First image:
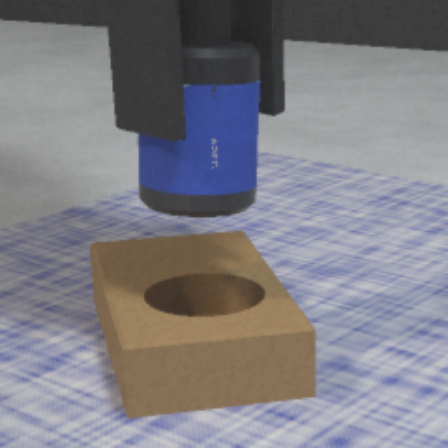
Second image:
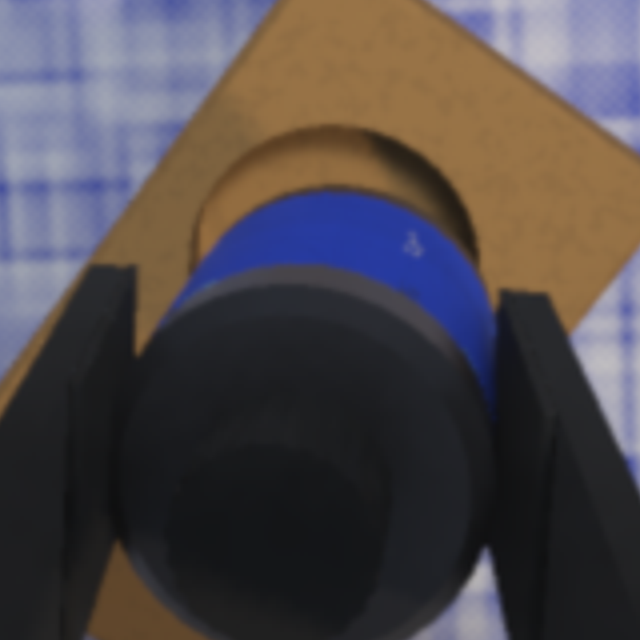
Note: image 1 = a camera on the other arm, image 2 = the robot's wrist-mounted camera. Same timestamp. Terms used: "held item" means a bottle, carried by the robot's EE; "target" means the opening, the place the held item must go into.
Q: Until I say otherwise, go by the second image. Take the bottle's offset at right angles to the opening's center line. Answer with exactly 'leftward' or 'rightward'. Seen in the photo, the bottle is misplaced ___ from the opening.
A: rightward
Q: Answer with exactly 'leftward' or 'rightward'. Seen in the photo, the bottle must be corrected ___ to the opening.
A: leftward
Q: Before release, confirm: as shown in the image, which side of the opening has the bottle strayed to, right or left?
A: Right
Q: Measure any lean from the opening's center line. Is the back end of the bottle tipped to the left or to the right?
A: left
